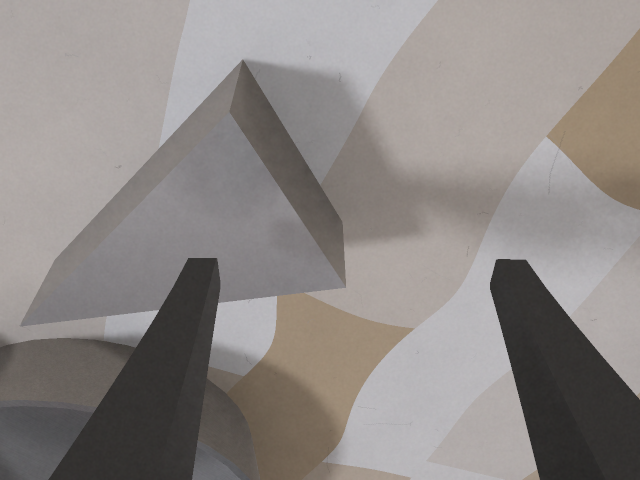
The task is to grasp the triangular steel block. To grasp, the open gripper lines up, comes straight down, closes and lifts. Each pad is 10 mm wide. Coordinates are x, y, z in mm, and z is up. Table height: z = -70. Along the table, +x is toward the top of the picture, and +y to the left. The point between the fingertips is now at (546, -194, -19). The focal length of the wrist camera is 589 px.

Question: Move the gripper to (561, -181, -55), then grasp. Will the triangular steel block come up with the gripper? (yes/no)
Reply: no

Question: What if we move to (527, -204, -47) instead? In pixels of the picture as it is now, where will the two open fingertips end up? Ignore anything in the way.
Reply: (272, 254) and (494, 255)

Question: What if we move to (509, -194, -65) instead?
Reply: (247, 261) and (442, 261)

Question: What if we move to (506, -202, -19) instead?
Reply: (264, 374) and (497, 374)

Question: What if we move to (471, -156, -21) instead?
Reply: (130, 438) and (335, 439)

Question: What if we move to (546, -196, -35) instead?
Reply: (237, 229) and (489, 230)

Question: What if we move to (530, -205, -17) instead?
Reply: (267, 320) and (527, 320)
